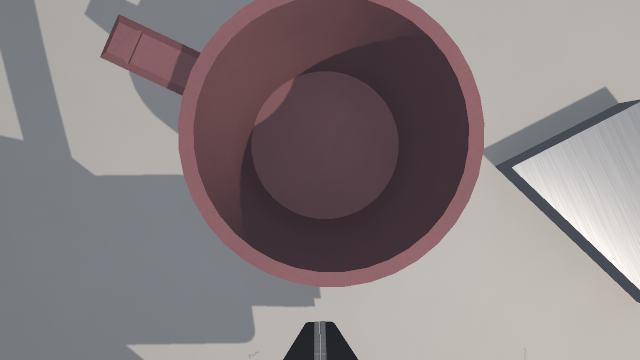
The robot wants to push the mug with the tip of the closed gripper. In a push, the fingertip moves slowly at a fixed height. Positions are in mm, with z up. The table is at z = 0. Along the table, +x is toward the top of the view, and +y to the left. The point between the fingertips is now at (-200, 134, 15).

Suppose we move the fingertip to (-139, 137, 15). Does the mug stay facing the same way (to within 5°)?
Yes.
